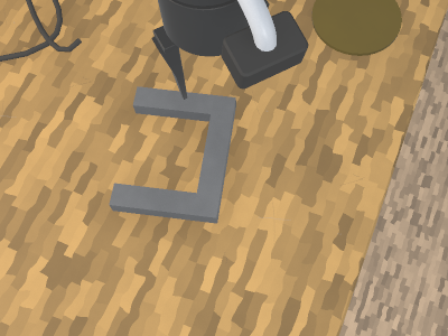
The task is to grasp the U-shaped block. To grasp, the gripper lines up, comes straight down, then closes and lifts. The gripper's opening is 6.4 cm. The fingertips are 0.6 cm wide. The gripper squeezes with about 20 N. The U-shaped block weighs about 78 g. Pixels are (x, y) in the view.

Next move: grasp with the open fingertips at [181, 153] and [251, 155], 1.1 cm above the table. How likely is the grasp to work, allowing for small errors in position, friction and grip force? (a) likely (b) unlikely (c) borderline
a
